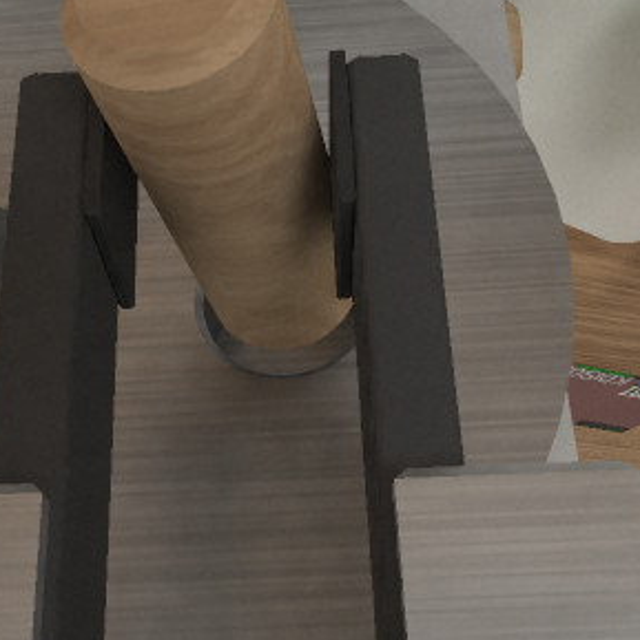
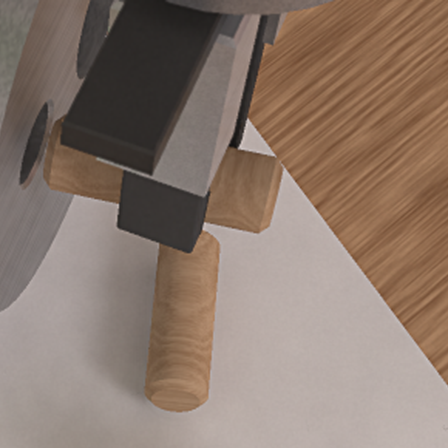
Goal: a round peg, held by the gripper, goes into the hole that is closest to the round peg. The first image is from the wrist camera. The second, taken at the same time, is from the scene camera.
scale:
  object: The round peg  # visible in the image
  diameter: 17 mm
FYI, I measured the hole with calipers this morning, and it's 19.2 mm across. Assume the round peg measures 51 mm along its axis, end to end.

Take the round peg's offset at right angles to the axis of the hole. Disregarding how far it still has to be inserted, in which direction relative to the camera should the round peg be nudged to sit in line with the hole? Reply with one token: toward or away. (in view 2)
away
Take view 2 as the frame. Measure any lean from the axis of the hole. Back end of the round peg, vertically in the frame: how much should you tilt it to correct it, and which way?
5.9°, down
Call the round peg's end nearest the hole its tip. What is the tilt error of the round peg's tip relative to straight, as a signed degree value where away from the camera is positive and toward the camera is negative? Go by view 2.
-4.1°
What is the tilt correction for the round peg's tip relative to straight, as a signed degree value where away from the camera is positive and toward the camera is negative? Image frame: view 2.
+4.1°
